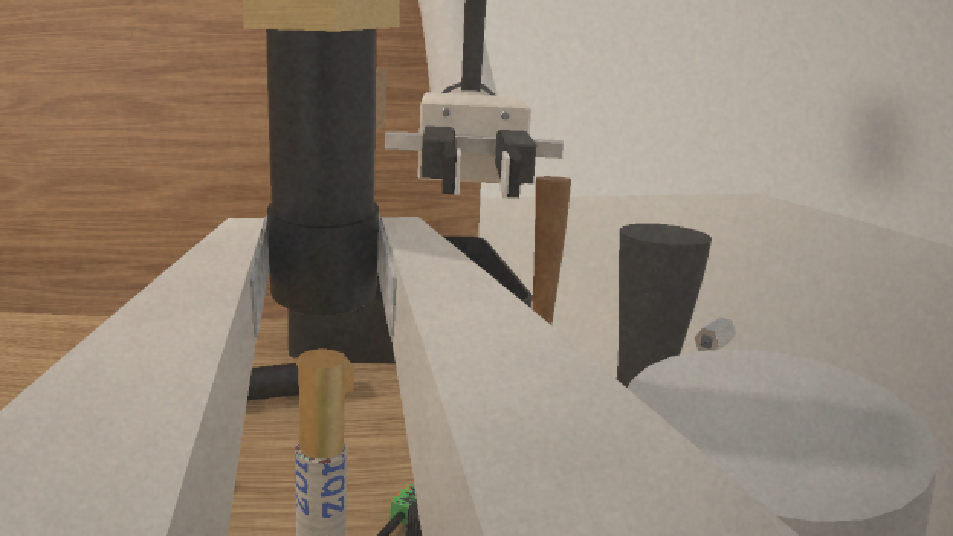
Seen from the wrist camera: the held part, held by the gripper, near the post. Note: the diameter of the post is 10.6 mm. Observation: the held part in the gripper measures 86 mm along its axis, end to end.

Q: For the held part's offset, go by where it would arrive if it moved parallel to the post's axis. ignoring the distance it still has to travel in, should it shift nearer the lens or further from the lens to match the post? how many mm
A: further from the lens, 8.5 mm
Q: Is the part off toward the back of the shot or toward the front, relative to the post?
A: Toward the front
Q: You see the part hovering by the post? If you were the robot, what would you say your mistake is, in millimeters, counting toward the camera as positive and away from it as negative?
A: +8.5 mm
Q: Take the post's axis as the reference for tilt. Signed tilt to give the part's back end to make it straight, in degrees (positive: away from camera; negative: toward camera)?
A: +9°
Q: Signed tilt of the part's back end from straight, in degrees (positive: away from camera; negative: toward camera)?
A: -9°
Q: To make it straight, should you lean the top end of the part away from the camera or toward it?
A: away
